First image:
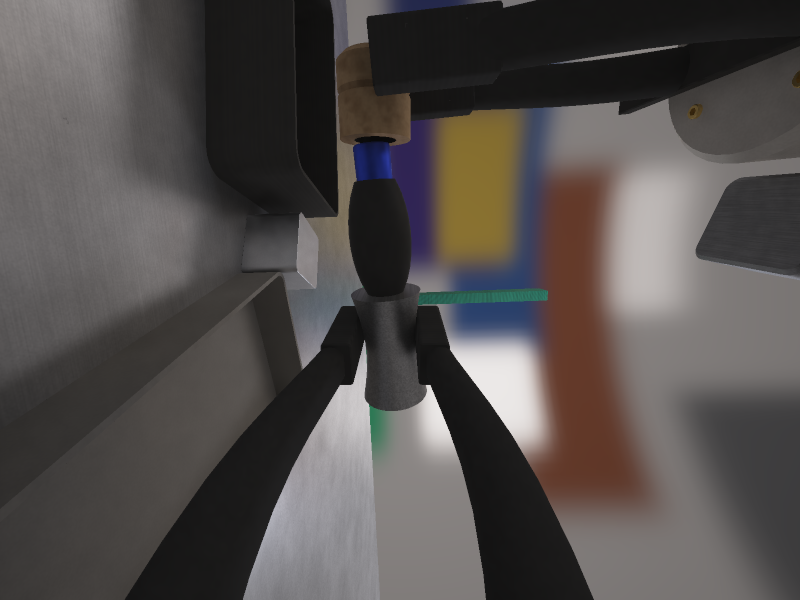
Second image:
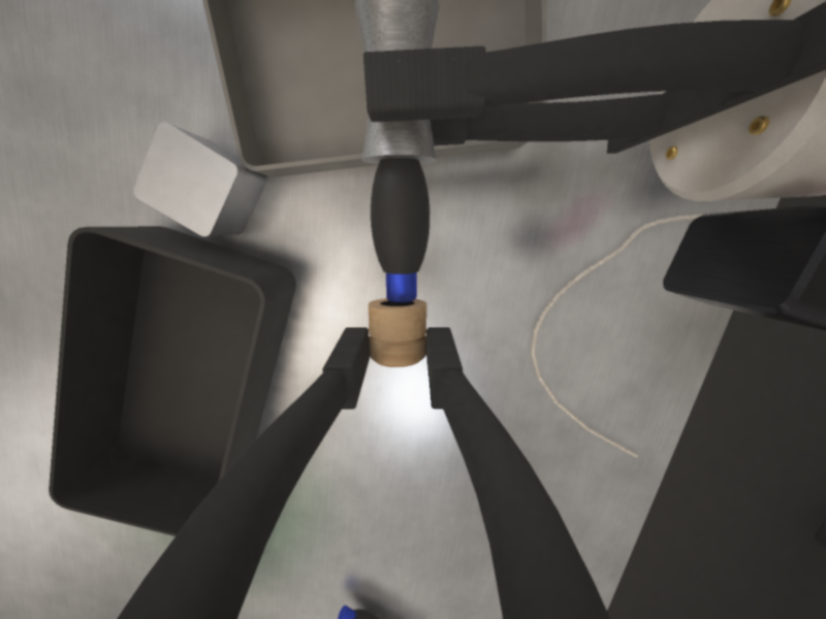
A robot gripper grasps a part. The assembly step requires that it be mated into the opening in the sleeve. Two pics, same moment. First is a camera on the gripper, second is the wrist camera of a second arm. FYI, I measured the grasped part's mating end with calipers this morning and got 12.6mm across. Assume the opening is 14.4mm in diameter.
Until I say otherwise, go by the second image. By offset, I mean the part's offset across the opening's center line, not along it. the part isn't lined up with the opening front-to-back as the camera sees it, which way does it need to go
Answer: forward, toward the camera

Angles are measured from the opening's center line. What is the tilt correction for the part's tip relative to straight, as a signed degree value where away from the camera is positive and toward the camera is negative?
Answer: -4°

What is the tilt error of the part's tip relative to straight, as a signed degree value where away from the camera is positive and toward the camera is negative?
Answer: +4°

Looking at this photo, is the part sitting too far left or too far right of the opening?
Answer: It's sitting too far right.
